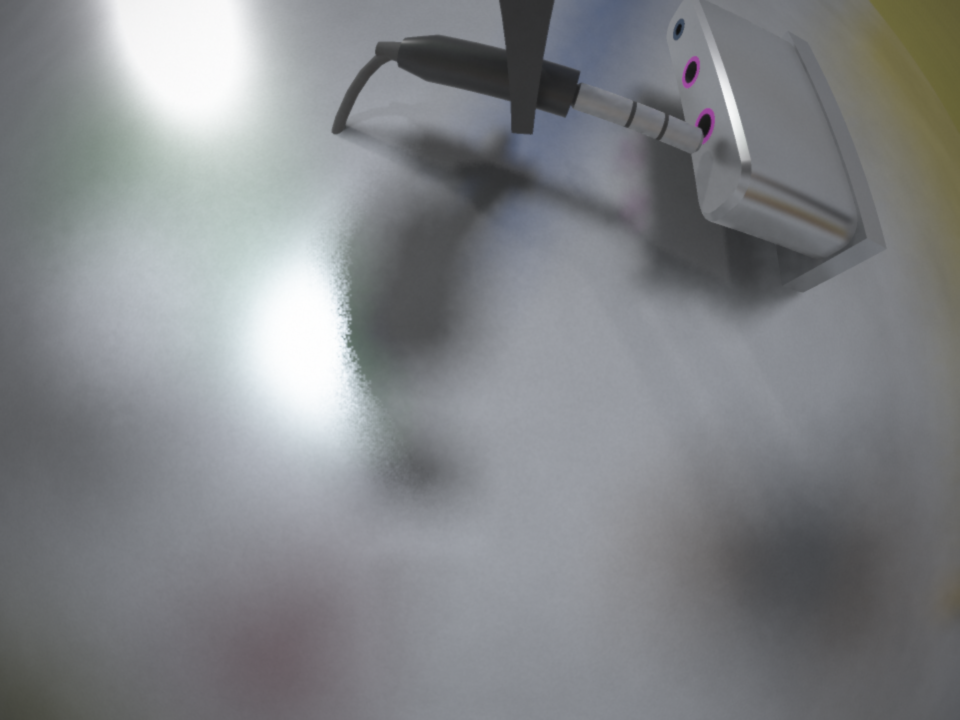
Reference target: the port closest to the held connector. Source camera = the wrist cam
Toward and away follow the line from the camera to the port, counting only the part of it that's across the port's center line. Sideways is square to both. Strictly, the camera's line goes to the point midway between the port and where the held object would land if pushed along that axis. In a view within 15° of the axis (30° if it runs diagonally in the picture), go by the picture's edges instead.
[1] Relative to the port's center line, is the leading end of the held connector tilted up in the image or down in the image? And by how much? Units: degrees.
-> down, 4°

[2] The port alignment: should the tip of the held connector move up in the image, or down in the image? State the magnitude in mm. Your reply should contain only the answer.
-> up, 4.1 mm

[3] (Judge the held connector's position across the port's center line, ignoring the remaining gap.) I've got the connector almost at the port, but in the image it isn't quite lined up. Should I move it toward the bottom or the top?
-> top

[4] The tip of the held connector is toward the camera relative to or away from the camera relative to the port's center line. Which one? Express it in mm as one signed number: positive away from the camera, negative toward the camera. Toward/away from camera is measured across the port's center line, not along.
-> -5.2

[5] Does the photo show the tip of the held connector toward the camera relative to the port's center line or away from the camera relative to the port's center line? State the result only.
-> toward

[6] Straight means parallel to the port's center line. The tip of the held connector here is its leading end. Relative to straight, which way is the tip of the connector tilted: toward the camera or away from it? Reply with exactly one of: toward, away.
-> toward

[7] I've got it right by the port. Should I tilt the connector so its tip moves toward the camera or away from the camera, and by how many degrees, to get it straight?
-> Tip away from the camera, 9°

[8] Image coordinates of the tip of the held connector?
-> x=699, y=142

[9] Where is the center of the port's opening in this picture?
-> x=704, y=126

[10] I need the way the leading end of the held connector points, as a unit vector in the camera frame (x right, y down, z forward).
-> [0.96, 0.28, 0.03]

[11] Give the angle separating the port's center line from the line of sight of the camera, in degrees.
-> 62°

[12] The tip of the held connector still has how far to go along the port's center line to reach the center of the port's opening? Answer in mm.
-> 2.7 mm

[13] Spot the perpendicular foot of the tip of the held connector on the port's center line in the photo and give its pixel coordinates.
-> x=694, y=122

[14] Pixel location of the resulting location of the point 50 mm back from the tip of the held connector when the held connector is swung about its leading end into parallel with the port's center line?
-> x=476, y=83
